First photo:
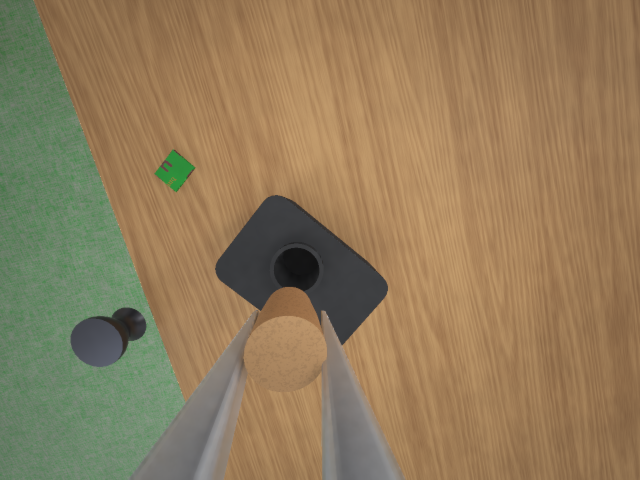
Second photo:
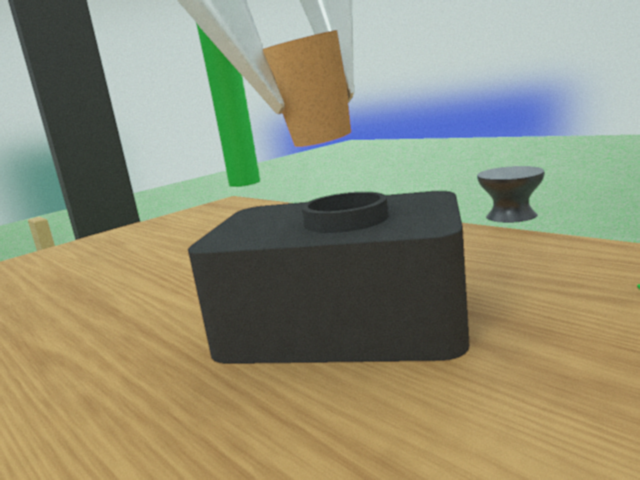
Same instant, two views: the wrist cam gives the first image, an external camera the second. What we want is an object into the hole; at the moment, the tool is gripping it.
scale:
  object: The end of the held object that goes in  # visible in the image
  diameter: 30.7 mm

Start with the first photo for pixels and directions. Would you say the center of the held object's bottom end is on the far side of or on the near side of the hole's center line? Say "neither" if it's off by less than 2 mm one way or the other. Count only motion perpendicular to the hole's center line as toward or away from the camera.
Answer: far side

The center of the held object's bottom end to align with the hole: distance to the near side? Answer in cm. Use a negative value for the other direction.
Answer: 1.6

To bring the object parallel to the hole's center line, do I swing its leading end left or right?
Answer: right

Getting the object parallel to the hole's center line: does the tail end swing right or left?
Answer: left
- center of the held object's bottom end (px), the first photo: [288, 308]
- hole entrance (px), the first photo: [296, 270]
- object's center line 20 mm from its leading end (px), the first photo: [287, 326]
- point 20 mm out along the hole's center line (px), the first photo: [293, 278]
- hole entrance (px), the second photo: [343, 201]
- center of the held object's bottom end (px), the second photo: [322, 138]
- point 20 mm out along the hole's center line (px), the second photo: [338, 155]
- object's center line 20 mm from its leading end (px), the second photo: [311, 93]
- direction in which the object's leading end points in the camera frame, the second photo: [0.23, 0.92, 0.32]
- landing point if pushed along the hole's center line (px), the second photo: [330, 196]
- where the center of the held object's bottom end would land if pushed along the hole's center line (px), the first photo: [294, 292]

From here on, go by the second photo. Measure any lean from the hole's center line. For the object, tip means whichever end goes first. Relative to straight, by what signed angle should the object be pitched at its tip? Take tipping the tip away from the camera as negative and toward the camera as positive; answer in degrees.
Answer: +3°

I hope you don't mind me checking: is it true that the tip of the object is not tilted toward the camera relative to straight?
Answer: Yes

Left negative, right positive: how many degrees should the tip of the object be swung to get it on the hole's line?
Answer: -6°
